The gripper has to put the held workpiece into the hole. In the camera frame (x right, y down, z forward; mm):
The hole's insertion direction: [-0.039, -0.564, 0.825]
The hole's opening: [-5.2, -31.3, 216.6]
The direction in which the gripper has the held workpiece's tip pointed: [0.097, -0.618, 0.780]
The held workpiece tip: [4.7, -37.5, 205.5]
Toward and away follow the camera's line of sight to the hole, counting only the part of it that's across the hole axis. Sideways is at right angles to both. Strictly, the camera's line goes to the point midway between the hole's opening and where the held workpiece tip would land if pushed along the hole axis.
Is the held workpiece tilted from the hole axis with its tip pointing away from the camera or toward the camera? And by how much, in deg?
Toward, 3°
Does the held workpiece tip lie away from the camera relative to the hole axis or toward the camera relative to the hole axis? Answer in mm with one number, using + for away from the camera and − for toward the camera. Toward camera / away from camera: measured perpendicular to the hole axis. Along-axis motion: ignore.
-10.6
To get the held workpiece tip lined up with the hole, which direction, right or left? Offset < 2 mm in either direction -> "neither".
Left
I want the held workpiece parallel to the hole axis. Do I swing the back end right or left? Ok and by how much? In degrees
Right, 8°
